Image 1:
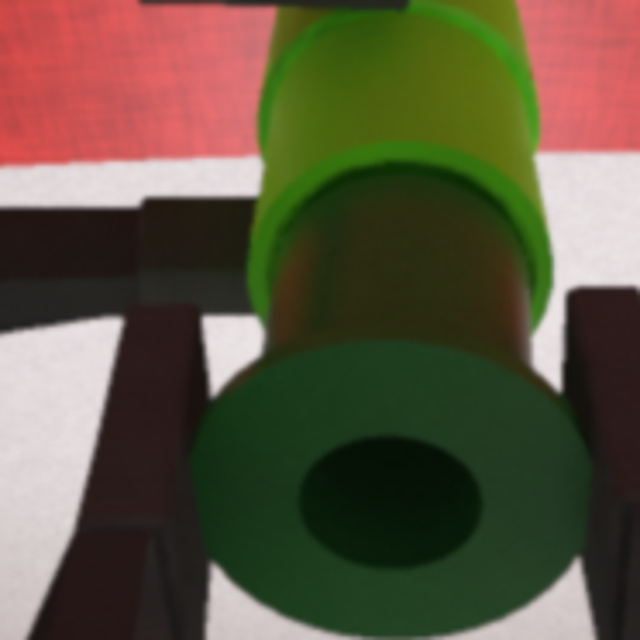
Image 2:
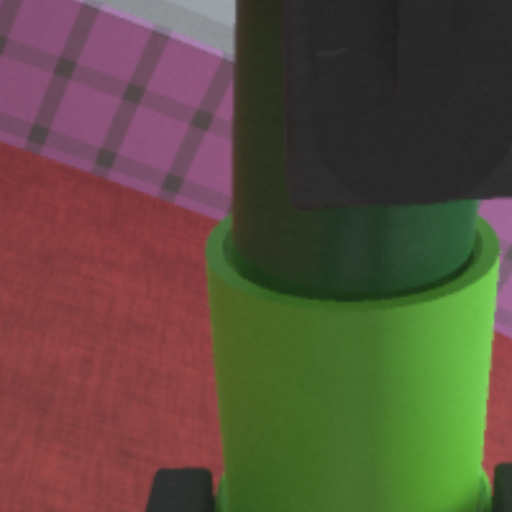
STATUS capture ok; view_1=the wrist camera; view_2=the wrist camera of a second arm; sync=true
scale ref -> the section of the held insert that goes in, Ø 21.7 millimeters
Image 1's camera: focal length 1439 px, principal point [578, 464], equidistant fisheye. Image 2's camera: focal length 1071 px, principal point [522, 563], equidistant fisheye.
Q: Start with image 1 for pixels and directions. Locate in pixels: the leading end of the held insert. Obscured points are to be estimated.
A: [401, 284]
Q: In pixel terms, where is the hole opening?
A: [401, 278]
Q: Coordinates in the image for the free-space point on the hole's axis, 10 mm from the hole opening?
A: [402, 344]
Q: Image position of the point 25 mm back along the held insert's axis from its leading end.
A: [391, 483]
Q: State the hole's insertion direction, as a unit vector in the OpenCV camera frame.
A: [-0.11, -0.63, 0.77]
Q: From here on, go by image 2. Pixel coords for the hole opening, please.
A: [352, 239]
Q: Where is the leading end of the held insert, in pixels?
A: [352, 230]
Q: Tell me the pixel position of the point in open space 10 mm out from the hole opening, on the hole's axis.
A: [354, 135]
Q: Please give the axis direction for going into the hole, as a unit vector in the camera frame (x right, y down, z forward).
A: [-0.09, 0.73, 0.67]
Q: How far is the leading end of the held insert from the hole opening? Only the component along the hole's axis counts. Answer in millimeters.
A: 0.9 mm
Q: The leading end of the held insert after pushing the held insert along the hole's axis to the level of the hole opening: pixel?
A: [352, 239]
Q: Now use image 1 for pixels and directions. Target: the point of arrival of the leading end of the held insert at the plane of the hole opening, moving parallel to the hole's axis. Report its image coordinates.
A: [401, 278]
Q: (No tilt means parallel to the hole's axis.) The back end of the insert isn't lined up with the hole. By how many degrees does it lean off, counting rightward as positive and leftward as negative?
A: -3°
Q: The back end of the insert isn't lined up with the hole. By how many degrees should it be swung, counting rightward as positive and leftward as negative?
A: +3°
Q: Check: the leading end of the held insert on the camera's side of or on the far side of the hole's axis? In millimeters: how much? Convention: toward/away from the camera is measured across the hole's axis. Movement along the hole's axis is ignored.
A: 0.0 mm
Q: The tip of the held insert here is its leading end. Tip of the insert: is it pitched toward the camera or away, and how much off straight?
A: Toward, 3°
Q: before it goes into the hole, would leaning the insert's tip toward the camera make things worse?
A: yes
